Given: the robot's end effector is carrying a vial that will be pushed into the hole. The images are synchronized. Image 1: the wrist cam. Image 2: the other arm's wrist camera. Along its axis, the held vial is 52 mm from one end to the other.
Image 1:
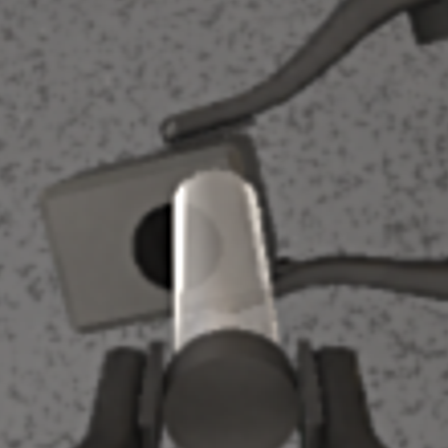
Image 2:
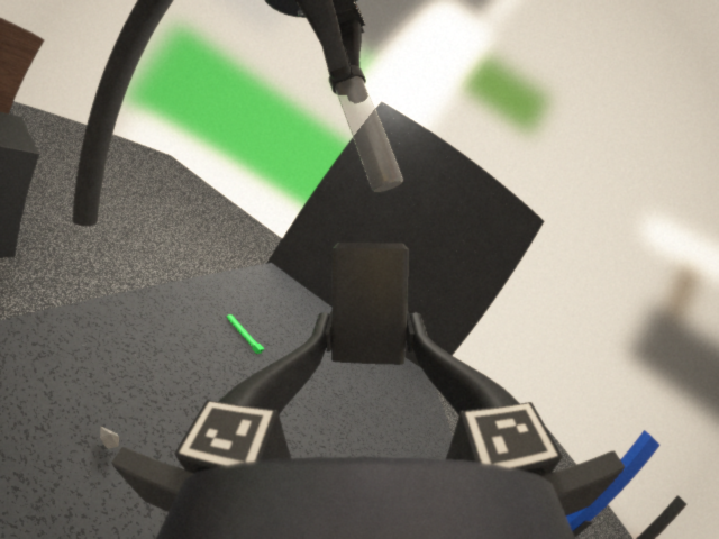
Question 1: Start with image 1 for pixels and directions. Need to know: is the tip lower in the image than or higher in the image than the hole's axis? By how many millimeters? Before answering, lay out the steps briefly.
Tip at (215, 204), hole at (176, 247)
Gap along the axis ≈ 20.7 mm
Pushed straight in, it lands at (227, 189)
Its miss has a component of 58.5 px toward the top of the picture
Scale that way ≈ 5.93 px/mm
Offset = 58.5 / 5.93 = 9.9 mm
Answer: Higher, 9.9 mm
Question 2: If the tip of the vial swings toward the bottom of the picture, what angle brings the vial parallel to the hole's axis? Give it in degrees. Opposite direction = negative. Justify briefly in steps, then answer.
Tip at (215, 204)
50 mm back along its center line: (230, 404)
If it were straight, that would be at (170, 264)
The difference has a component of 145.1 px toward the bottom of the picture
At about 9.44 px/mm, that's 145.1 / 9.44 = 15.4 mm
Its rear end leans asin(15.4 / 50) = 18° that way, so its tip points toward the top of the picture
Answer: 18
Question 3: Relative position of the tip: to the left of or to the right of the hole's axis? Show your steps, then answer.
Tip at (215, 204), hole at (176, 247)
Gap along the axis ≈ 20.7 mm
Pushed straight in, it lands at (227, 189)
Its miss has a component of 50.1 px right
Scale that way ≈ 5.96 px/mm
Offset = 50.1 / 5.96 = 8.4 mm
Answer: Right
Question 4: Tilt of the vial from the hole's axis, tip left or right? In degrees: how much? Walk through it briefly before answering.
Tip at (215, 204)
50 mm back along its center line: (230, 404)
If it were straight, that would be at (170, 264)
The difference has a component of 58.5 px right
At about 9.72 px/mm, that's 58.5 / 9.72 = 6.0 mm
Its rear end leans asin(6.0 / 50) = 7° that way, so its tip points left
Answer: Left, 7 degrees
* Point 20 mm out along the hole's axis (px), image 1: (159, 268)
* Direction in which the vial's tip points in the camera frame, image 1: [0.01, -0.38, 0.92]
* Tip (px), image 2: (388, 186)
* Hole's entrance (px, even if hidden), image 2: (368, 245)
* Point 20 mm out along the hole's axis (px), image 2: (369, 195)
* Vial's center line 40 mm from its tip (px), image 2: (354, 97)
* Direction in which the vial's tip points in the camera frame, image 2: [0.31, 0.95, 0.03]
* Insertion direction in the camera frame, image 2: [-0.02, 1.00, 0.01]
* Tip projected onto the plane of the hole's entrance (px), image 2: (387, 243)
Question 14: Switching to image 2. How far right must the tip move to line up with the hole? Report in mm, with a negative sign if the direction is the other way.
-7.2
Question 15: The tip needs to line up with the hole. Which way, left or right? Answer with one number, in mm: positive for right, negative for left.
-7.2
